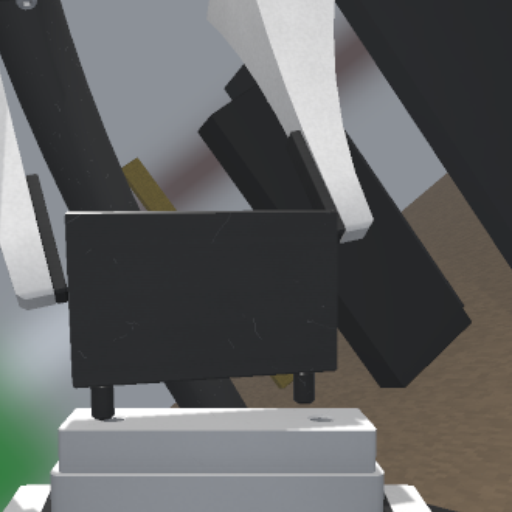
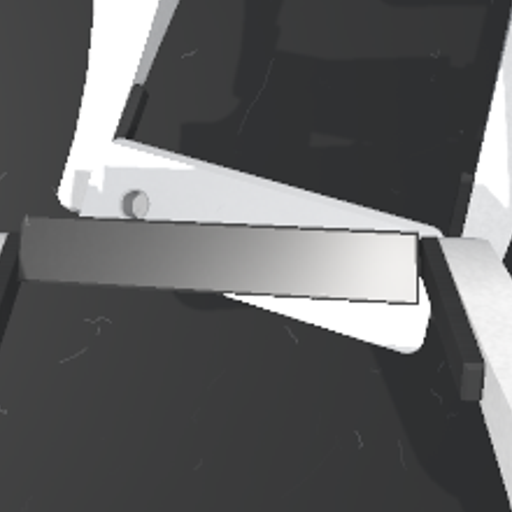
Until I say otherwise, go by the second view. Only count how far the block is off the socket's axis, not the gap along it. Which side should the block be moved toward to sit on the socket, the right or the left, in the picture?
left
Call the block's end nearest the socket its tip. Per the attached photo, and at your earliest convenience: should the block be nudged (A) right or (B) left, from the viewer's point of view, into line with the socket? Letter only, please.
B
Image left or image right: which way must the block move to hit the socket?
Image left
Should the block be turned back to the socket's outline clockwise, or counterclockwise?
clockwise
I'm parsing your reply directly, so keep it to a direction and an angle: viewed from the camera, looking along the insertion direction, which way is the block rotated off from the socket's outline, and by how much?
counterclockwise 13.6°
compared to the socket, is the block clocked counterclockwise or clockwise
counterclockwise
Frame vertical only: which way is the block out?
Toward the bottom
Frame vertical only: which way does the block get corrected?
Toward the top
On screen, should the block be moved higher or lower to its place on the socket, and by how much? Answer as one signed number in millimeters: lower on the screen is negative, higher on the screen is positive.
+2.5 mm
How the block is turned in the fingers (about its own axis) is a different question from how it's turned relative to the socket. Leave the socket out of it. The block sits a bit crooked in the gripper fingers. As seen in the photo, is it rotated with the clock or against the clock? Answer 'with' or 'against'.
with
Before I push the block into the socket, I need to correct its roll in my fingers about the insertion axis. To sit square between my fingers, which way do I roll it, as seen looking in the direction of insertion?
Counterclockwise
